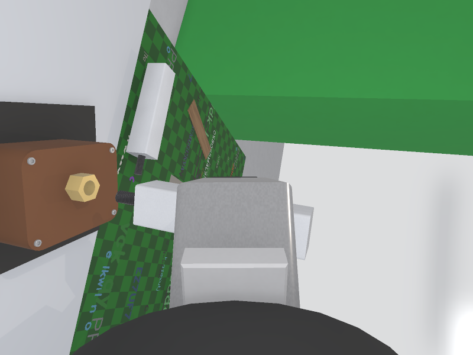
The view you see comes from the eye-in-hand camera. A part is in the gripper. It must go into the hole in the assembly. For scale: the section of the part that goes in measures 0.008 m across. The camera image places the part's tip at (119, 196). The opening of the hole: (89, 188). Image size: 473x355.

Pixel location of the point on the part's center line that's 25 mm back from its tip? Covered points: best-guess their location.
(154, 202)
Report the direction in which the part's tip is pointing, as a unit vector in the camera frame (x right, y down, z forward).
[-0.95, -0.14, 0.29]
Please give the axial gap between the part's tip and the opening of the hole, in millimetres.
18.9 mm
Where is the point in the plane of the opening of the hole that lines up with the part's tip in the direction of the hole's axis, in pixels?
(94, 192)
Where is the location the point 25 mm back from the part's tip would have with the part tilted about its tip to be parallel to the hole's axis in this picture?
(153, 201)
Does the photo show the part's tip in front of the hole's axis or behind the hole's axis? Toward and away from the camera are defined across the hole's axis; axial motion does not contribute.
behind
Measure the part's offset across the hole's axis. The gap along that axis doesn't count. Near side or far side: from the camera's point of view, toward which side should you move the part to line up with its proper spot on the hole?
Near side
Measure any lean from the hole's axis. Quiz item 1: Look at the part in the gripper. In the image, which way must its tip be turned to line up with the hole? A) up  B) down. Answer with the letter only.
B
